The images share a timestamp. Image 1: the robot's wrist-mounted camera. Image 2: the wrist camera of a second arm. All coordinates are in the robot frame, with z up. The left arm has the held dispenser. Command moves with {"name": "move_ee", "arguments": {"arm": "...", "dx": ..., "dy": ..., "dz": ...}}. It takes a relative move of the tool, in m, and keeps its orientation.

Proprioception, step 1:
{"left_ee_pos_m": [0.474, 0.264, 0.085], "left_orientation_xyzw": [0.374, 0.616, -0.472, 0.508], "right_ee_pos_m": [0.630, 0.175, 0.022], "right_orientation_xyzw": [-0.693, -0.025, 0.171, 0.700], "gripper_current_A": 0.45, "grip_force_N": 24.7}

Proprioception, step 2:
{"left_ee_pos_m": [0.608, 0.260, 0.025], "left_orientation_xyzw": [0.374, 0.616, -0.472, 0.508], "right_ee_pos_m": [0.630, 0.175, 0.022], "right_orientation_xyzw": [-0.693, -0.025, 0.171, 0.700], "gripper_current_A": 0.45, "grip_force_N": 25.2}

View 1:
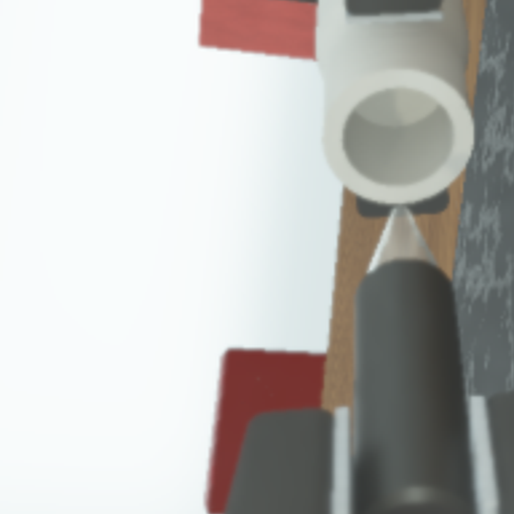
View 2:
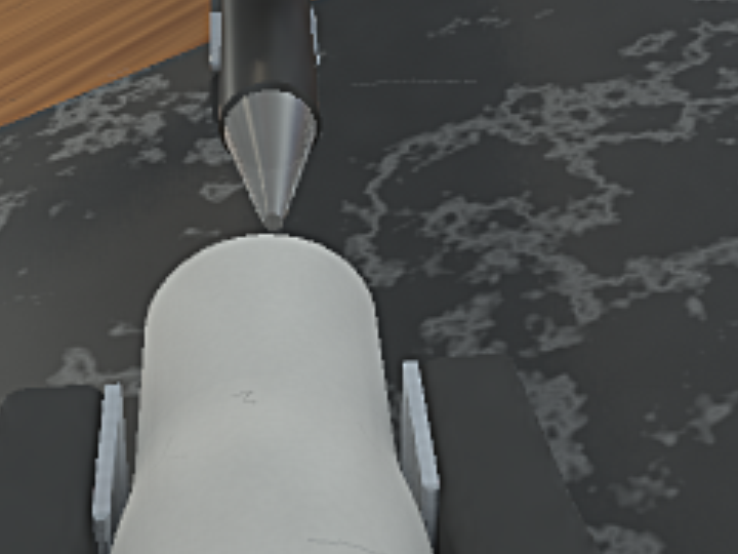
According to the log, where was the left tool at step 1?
[0.474, 0.264, 0.085]
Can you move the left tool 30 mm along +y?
{"name": "move_ee", "arguments": {"arm": "left", "dx": 0.000, "dy": 0.030, "dz": 0.000}}
